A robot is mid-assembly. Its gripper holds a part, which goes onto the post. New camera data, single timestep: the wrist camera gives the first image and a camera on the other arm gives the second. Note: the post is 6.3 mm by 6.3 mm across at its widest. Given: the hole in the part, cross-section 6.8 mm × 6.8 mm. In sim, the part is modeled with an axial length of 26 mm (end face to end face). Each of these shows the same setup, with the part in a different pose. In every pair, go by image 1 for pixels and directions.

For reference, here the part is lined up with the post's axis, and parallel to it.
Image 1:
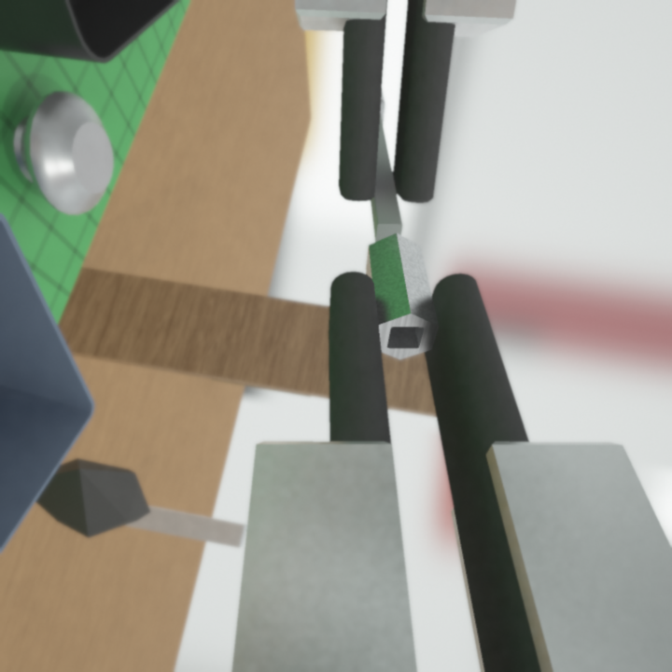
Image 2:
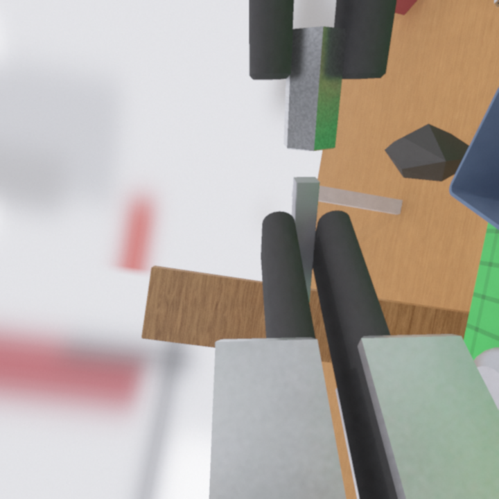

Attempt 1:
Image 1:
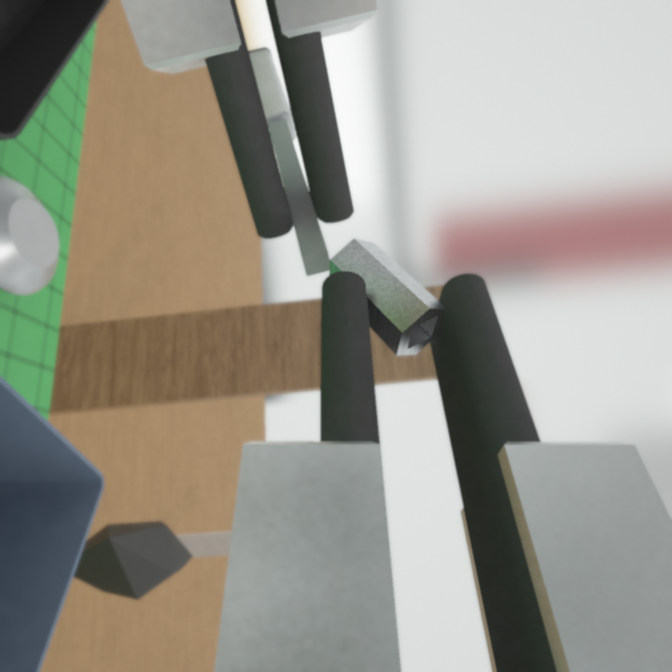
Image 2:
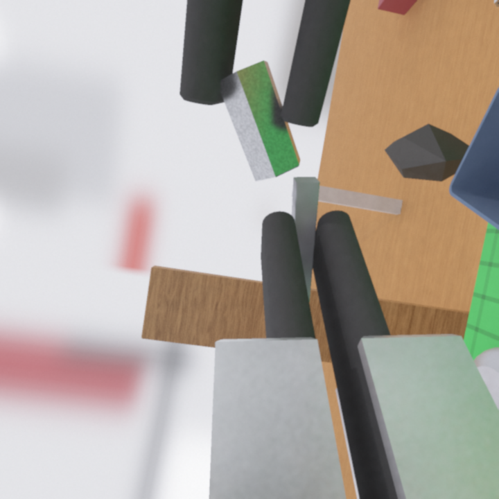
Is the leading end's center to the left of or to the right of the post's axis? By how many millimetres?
7.7 mm right
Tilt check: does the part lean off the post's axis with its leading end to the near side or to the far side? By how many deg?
7 deg to the near side
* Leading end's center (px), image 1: [350, 262]

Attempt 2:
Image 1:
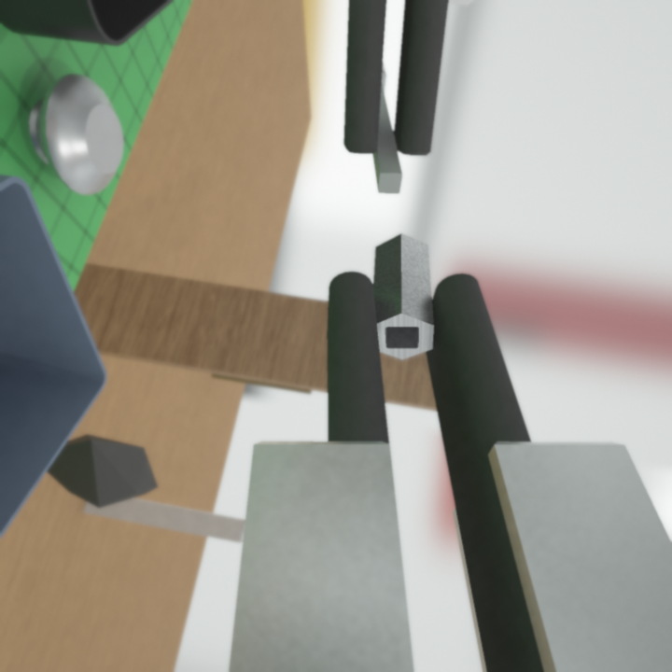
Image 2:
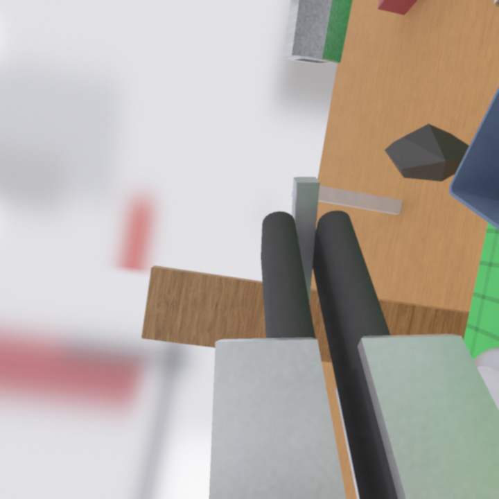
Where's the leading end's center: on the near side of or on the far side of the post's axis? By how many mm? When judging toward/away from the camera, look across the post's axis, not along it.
2.5 mm to the far side
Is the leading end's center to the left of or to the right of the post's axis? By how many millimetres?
0.4 mm left
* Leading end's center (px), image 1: [401, 256]

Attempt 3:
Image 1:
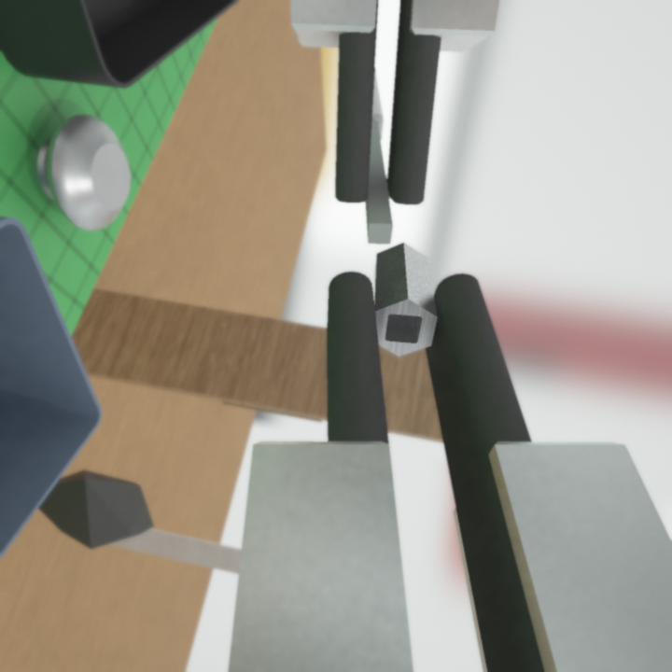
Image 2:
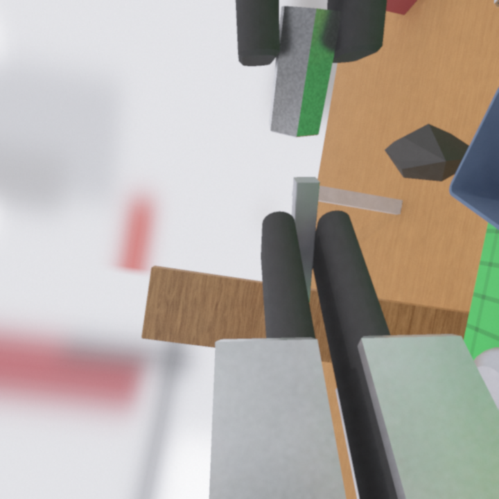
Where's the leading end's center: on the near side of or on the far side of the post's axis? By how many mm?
2.0 mm to the far side
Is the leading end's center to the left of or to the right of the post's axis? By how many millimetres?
3.9 mm right
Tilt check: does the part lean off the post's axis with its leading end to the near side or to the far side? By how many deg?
10 deg to the far side
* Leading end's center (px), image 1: [399, 267]

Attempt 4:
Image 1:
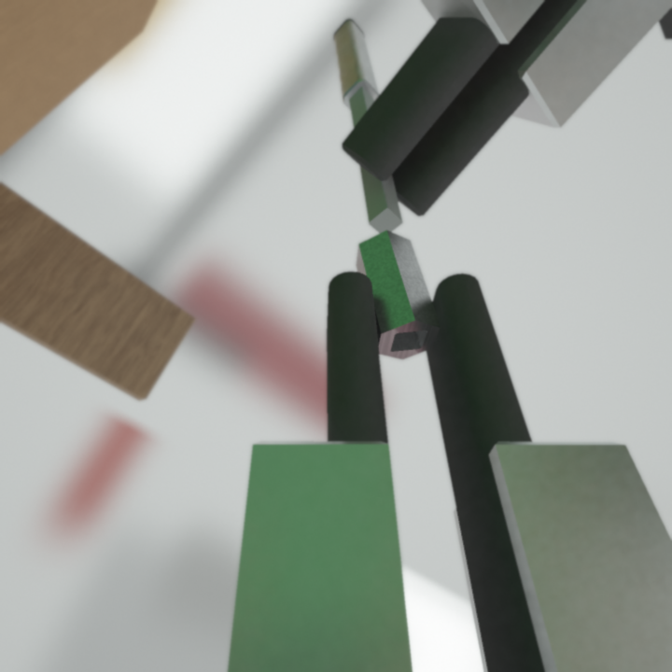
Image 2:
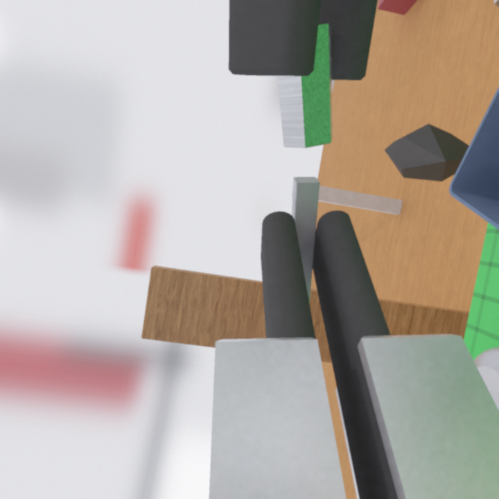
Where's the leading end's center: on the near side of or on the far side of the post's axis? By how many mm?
0.8 mm to the far side
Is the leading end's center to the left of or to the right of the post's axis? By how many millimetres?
2.1 mm left
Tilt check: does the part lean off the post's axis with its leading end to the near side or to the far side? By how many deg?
6 deg to the near side
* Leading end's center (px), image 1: [382, 252]
